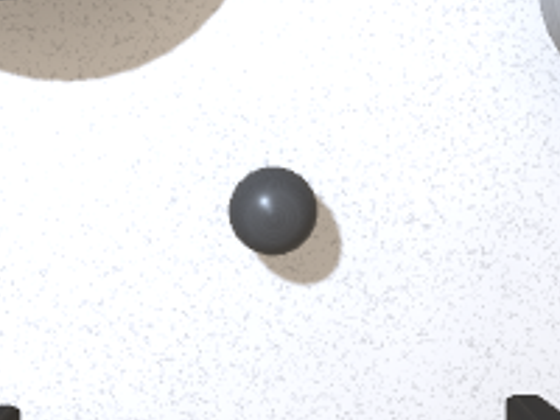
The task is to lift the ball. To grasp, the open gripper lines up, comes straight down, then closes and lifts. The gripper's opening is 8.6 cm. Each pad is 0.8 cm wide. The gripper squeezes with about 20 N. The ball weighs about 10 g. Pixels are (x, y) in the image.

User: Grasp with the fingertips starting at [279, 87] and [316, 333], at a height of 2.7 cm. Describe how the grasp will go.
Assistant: It slips out of the fingers as they lift.
